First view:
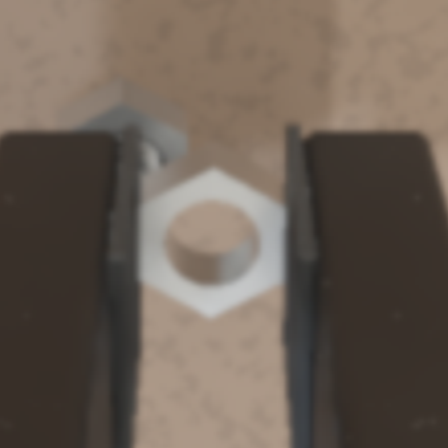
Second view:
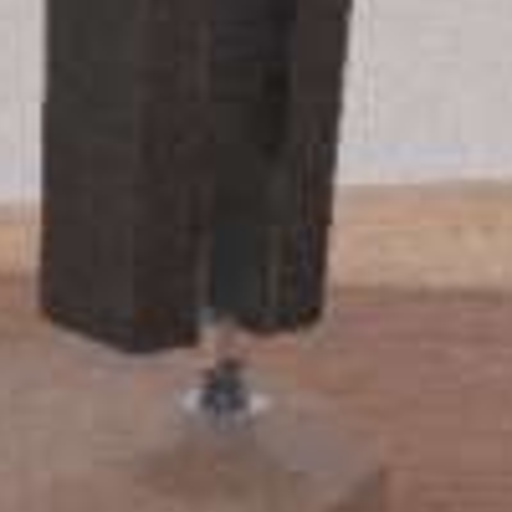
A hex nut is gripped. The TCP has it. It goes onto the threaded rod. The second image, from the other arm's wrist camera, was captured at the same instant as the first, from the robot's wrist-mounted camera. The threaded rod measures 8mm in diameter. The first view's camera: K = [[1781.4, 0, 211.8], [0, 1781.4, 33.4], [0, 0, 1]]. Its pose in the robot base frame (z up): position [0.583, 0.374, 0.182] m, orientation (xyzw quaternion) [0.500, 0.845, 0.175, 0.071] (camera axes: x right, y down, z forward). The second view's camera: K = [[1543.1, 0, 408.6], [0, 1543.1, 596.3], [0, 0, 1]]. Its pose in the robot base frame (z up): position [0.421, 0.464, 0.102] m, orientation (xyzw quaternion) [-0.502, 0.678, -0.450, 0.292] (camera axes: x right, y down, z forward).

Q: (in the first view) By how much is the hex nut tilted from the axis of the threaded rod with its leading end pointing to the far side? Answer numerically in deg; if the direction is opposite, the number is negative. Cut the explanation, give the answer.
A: 2
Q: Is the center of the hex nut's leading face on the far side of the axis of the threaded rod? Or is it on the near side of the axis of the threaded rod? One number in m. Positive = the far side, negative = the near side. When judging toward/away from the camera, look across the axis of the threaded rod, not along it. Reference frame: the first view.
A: 0.001
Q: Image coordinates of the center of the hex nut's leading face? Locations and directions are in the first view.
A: [212, 211]
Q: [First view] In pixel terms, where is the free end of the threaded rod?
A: [122, 210]
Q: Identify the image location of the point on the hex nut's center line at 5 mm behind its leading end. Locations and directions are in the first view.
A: [212, 235]
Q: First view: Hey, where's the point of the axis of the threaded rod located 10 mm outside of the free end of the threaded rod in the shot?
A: [123, 262]
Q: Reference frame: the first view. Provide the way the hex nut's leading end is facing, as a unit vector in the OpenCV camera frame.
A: [0.00, -0.34, 0.94]
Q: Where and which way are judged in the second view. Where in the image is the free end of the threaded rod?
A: [224, 351]
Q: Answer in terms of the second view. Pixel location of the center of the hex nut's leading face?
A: [182, 357]
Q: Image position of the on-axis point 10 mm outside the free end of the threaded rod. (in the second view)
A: [224, 288]
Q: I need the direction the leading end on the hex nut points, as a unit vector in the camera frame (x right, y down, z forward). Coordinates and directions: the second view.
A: [-0.12, 0.91, 0.40]
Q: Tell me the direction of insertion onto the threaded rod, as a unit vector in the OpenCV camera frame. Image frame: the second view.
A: [-0.06, 0.90, 0.42]
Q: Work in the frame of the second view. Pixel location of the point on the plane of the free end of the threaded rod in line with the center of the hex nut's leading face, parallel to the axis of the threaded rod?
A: [182, 361]
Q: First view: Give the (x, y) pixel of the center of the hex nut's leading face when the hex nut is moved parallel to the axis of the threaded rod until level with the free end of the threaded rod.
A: [212, 208]
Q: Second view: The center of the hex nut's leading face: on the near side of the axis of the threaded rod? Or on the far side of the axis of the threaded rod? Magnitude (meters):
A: near side, 0.005 m
